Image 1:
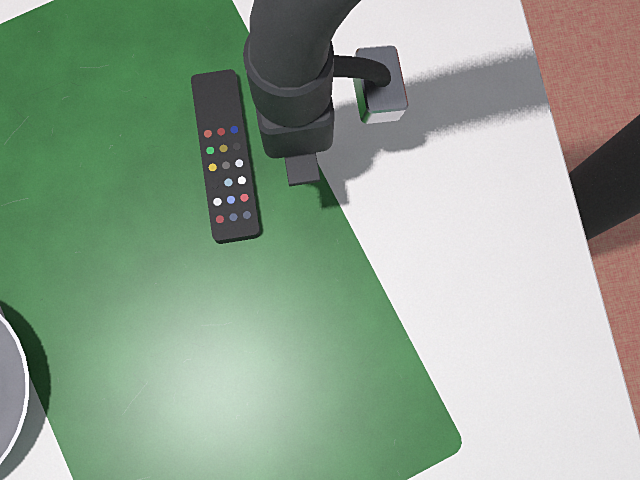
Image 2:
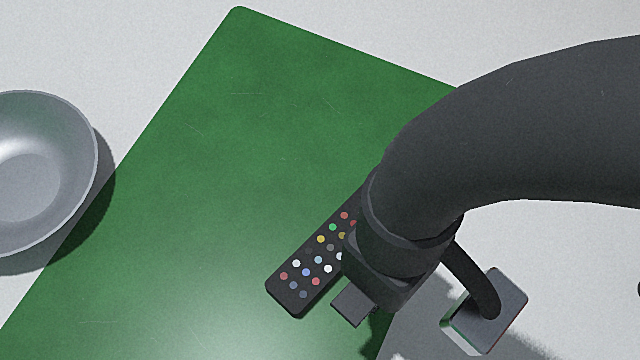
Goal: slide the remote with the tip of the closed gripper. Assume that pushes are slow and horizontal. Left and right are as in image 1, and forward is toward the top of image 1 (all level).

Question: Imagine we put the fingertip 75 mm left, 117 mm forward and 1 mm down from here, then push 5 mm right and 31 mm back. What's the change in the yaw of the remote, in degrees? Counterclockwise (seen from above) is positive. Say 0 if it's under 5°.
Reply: 0
